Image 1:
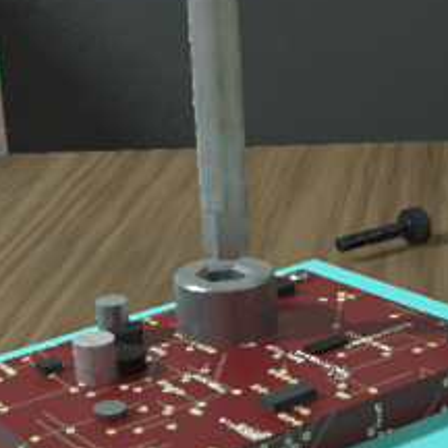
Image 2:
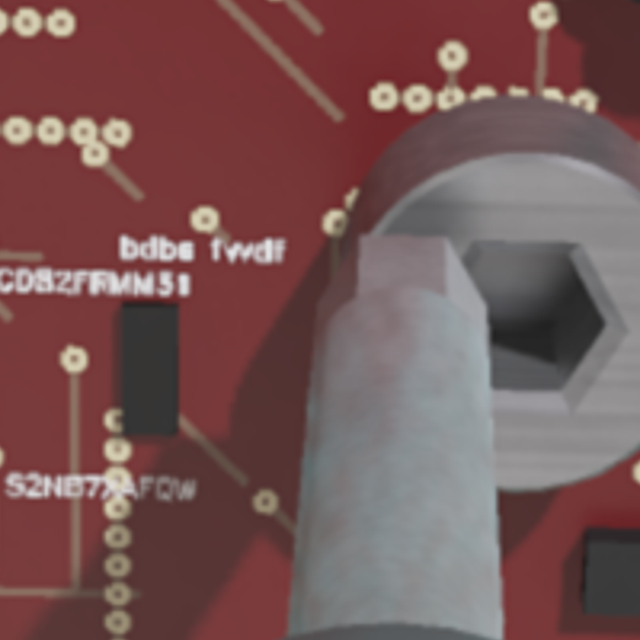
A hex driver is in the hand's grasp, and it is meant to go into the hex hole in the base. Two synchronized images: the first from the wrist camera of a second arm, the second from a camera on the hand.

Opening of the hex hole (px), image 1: (223, 272)
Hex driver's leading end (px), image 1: (227, 254)
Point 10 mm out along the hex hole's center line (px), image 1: (220, 223)
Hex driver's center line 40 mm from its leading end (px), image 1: (215, 46)
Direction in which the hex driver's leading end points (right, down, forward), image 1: [0.10, 0.96, 0.26]
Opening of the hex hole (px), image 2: (523, 328)
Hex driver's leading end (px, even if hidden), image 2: (401, 301)
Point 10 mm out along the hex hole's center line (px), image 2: (533, 396)
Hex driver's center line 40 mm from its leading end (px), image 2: (395, 634)
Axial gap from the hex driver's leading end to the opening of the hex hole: 6.2 mm
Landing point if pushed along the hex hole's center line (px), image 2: (399, 262)
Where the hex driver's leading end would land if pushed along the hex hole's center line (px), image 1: (229, 285)
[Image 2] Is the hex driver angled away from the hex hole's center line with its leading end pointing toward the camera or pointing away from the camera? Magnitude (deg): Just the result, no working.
0°
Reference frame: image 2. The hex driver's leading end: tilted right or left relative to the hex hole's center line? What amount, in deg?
Right, 1°
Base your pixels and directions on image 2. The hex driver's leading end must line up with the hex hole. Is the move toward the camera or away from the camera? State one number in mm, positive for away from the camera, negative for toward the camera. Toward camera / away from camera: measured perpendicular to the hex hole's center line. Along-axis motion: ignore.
4.6
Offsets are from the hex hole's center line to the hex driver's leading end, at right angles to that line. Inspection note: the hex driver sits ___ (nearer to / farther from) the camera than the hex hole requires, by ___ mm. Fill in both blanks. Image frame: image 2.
Nearer to, 4.6 mm
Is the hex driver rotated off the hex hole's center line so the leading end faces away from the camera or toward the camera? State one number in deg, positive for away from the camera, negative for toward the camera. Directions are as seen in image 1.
1
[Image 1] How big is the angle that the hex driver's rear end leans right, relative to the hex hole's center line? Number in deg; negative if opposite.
1
